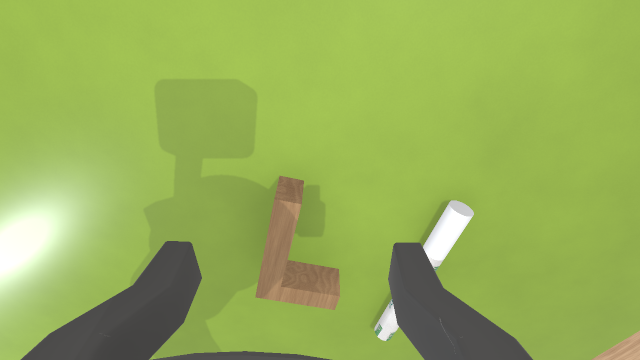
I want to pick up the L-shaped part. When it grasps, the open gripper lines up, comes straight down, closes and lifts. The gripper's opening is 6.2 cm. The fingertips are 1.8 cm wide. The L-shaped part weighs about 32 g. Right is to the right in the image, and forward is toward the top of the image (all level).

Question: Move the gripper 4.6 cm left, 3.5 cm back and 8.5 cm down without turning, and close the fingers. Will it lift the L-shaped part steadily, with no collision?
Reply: No

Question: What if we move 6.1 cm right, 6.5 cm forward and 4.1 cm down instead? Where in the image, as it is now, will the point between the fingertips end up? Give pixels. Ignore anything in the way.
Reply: (487, 22)

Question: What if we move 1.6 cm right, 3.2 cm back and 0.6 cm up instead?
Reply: (340, 338)

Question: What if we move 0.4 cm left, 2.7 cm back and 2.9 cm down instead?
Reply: (292, 255)

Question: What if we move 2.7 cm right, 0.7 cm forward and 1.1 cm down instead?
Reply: (374, 223)

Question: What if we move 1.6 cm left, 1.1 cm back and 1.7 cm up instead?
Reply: (235, 329)

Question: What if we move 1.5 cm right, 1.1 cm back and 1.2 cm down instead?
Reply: (337, 258)

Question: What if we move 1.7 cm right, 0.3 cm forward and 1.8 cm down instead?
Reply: (343, 220)
